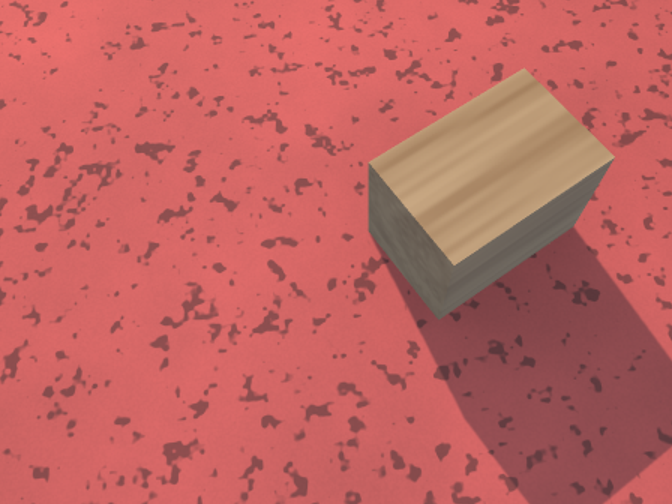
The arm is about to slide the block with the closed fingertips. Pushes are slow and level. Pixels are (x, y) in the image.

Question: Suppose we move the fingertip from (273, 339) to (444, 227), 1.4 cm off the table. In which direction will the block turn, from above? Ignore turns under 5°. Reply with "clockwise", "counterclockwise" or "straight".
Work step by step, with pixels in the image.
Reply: In the image, it goes mostly right.
The center of mass is at (480, 197). Projected to the push's height, it's at (478, 205).
The push's line passes through the center of mass.
Pushing right, through the center of mass, slides it with almost no turn.
Answer: straight
